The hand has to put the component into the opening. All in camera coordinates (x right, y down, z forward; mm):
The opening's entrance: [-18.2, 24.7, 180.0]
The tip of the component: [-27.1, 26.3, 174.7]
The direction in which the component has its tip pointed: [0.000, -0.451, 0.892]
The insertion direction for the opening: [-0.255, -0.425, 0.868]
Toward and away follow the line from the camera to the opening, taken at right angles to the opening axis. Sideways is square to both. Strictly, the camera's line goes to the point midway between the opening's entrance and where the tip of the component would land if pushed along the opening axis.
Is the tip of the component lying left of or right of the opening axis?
Left
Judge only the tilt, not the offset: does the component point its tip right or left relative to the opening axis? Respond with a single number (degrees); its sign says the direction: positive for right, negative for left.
14.7
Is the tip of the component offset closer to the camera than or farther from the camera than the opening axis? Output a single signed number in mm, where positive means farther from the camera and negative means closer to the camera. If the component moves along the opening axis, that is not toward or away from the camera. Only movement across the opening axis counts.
-2.5
